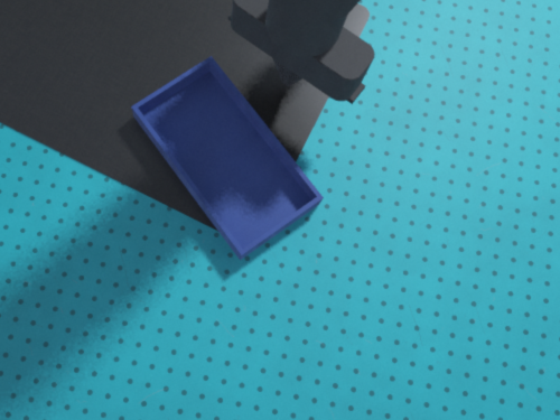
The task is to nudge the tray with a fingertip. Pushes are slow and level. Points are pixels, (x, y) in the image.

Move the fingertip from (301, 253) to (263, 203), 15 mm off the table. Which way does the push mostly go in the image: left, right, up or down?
up

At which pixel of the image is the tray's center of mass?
(225, 157)

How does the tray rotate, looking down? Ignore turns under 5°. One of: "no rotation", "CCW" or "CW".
no rotation
